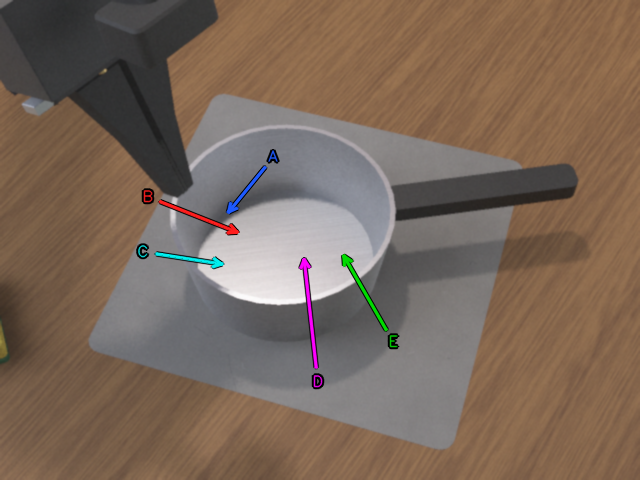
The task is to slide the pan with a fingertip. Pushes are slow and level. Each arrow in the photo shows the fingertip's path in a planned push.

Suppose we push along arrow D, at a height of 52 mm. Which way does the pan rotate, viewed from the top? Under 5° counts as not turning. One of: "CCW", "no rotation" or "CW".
no rotation
